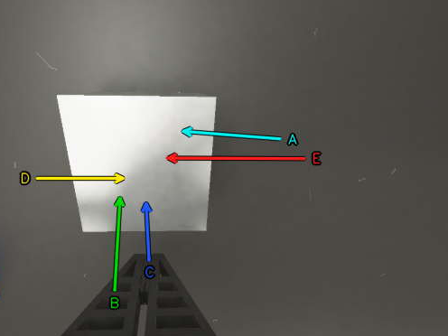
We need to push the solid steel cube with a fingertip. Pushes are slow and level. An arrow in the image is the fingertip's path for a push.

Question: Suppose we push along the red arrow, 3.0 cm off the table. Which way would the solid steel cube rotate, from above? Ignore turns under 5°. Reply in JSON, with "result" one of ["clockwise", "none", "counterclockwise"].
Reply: {"result": "none"}
